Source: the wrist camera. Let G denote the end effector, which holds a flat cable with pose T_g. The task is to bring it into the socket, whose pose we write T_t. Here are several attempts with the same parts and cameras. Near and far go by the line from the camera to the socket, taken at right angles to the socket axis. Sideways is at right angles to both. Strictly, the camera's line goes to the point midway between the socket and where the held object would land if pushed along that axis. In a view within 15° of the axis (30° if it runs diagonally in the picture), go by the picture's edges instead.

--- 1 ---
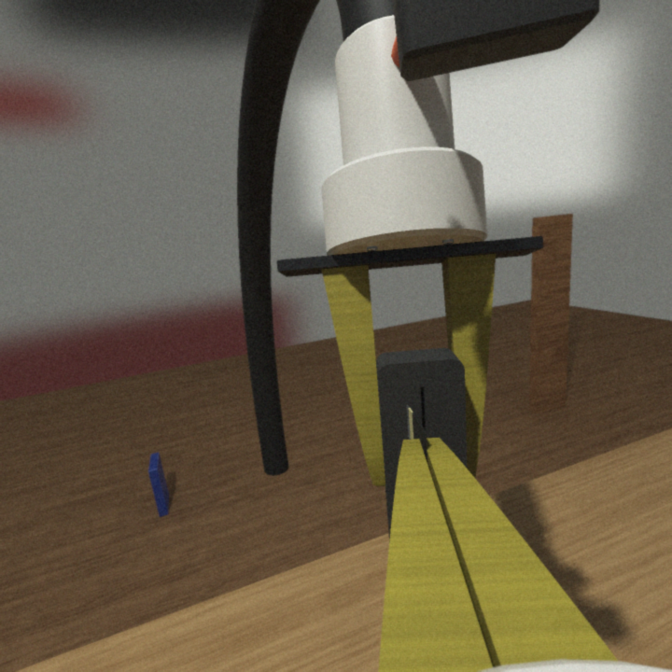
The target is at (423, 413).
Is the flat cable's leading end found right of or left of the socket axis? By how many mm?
8.7 mm left
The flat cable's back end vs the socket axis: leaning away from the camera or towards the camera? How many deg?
2° towards
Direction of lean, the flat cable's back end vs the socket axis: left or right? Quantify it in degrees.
7° right
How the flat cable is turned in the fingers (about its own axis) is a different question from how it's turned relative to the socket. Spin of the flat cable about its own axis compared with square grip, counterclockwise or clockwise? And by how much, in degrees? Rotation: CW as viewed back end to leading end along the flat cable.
0°
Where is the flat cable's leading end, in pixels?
(408, 430)
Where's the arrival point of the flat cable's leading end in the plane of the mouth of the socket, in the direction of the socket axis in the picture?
(408, 427)
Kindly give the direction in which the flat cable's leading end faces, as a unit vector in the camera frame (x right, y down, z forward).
[-0.07, -0.18, 0.98]

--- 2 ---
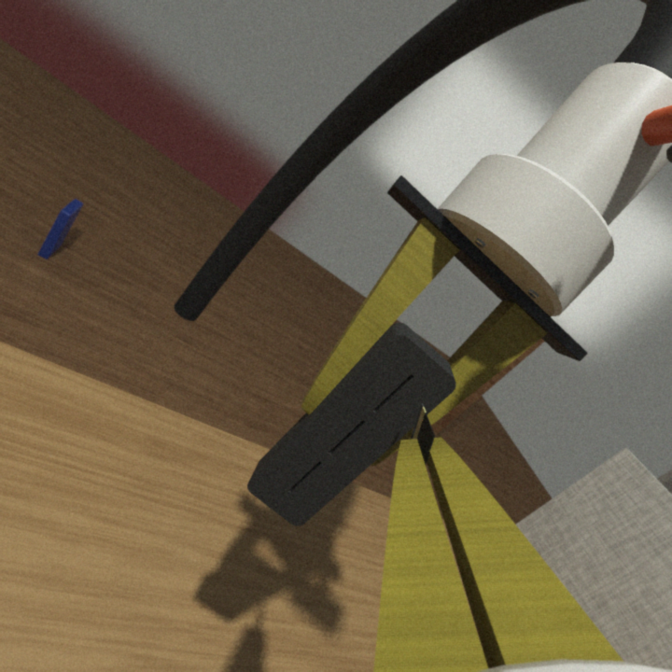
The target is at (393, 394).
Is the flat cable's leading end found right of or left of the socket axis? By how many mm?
8.8 mm right
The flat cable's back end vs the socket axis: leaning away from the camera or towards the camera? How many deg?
5° towards
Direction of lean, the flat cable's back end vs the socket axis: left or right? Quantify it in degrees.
5° right
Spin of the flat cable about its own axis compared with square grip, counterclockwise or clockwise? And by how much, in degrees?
18° clockwise
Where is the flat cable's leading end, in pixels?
(414, 428)
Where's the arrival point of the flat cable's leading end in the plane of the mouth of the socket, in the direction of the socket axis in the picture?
(413, 416)
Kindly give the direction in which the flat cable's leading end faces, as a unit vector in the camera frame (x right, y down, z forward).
[0.03, -0.24, 0.97]

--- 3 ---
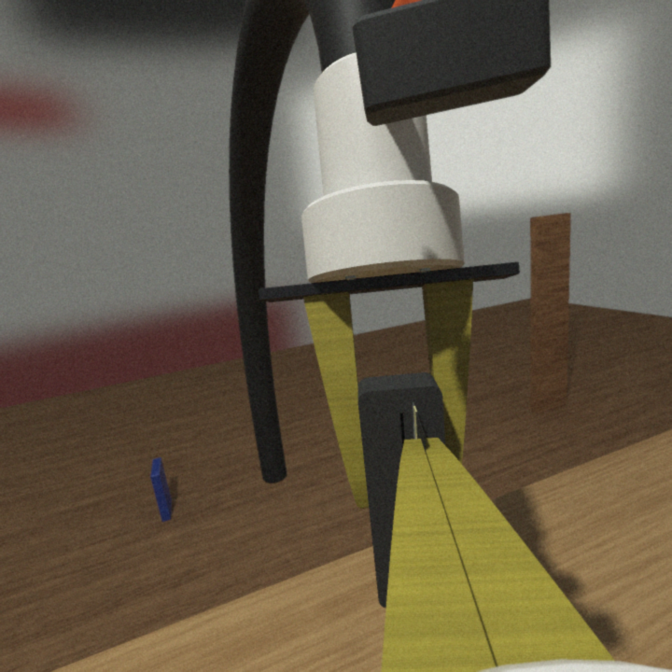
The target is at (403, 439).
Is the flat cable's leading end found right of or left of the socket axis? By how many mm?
5.9 mm right
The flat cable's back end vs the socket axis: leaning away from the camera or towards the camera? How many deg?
0°
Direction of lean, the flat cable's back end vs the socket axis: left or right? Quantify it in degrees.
0°
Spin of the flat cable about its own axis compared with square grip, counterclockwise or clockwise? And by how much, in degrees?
0°
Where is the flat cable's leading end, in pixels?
(414, 427)
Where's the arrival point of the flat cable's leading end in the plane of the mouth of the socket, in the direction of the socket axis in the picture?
(413, 424)
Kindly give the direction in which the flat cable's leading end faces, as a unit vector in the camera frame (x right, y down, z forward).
[0.03, -0.25, 0.97]

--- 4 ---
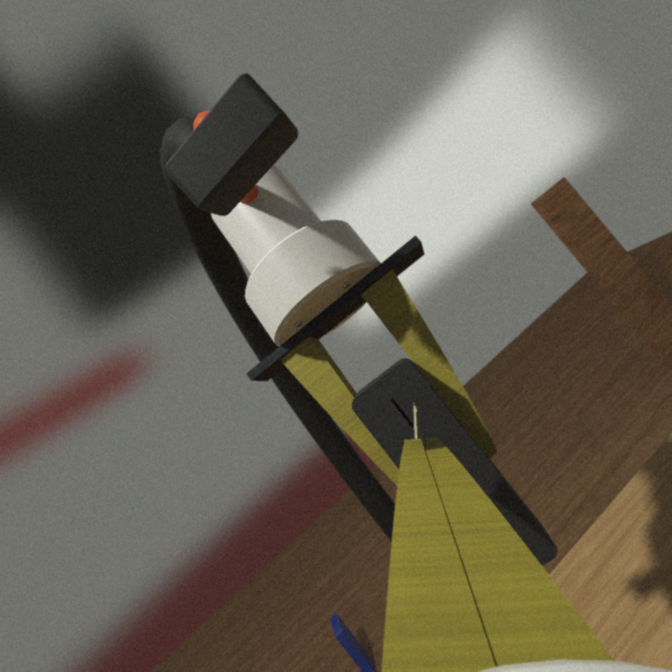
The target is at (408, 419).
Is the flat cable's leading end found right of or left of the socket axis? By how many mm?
2.7 mm right
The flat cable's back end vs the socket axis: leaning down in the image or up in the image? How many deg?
11° down
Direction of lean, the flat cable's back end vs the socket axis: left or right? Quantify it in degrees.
6° right
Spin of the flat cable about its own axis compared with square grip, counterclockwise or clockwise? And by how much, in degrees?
0°
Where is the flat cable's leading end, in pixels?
(414, 428)
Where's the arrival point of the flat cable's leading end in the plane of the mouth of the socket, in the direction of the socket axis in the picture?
(413, 417)
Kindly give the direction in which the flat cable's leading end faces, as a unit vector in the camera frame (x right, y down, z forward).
[0.03, -0.24, 0.97]

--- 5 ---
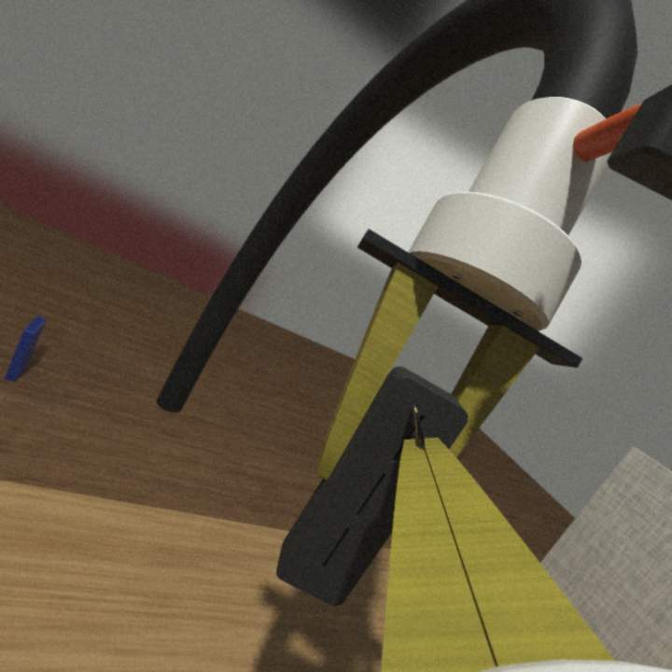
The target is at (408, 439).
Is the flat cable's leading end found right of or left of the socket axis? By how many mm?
4.5 mm right
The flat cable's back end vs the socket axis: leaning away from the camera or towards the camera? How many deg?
2° towards
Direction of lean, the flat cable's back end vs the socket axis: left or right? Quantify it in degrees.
2° left
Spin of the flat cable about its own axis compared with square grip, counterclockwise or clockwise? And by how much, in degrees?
0°
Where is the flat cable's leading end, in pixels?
(415, 430)
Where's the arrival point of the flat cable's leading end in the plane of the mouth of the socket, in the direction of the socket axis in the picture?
(415, 429)
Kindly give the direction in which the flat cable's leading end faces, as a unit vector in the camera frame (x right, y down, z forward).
[0.05, -0.18, 0.98]

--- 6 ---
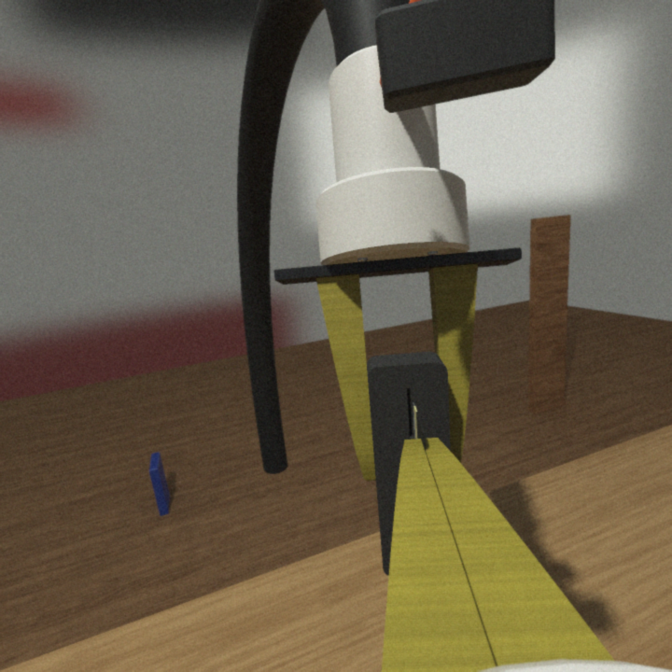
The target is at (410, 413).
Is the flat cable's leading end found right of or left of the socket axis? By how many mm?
0.0 mm
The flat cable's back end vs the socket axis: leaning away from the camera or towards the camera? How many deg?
0°
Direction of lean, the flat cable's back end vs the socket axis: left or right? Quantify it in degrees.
0°
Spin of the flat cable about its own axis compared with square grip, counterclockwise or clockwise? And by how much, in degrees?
0°
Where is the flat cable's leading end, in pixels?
(414, 428)
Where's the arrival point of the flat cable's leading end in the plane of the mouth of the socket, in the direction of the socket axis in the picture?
(410, 413)
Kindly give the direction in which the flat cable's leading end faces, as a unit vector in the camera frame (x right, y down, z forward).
[0.03, -0.24, 0.97]
